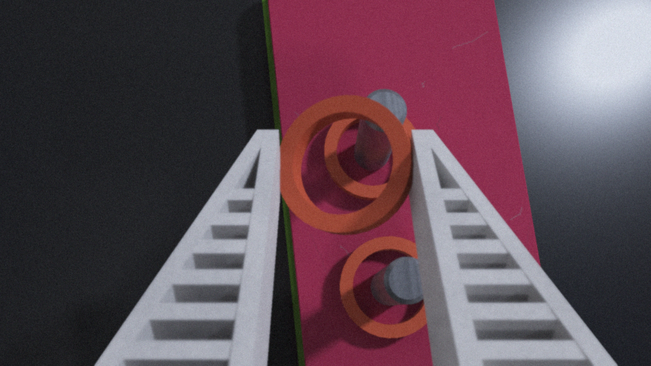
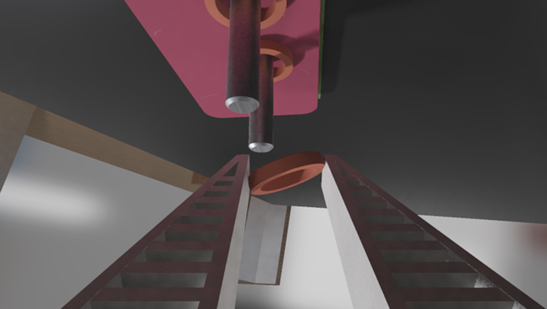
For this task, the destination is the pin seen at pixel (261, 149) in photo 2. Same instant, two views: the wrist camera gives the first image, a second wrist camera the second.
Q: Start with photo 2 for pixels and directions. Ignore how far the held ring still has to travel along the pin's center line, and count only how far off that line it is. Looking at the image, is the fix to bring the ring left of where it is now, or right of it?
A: The fix is to bring it left.

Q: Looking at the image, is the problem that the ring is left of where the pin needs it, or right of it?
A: It's right of it.

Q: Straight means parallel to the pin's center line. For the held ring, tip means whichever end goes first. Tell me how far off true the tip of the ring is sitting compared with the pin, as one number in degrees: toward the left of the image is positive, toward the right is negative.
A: 19°

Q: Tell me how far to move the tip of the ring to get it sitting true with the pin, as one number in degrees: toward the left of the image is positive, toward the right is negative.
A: -19°

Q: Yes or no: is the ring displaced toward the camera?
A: Yes

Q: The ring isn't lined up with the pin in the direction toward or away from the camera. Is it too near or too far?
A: Too near
